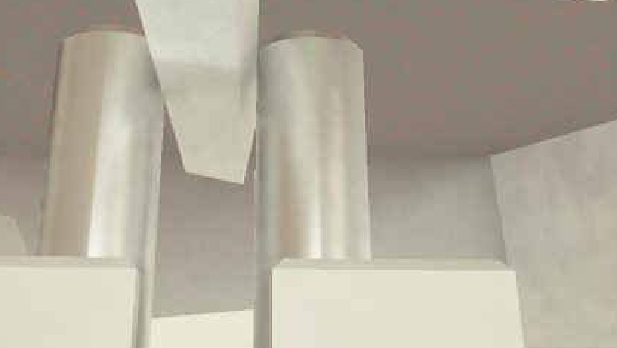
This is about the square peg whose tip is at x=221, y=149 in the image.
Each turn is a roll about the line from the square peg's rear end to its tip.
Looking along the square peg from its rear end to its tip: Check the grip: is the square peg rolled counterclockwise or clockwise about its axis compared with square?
clockwise
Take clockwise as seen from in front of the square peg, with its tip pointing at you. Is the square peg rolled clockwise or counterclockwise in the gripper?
counterclockwise
